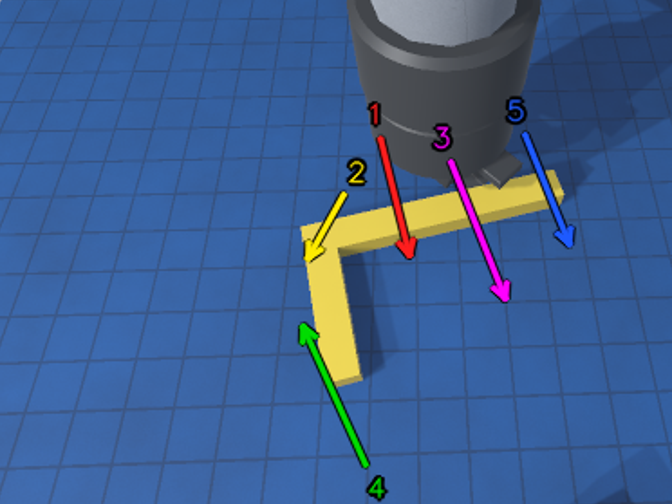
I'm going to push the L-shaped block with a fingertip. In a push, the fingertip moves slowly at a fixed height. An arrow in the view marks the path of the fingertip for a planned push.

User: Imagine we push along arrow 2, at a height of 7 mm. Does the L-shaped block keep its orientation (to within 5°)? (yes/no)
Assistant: no
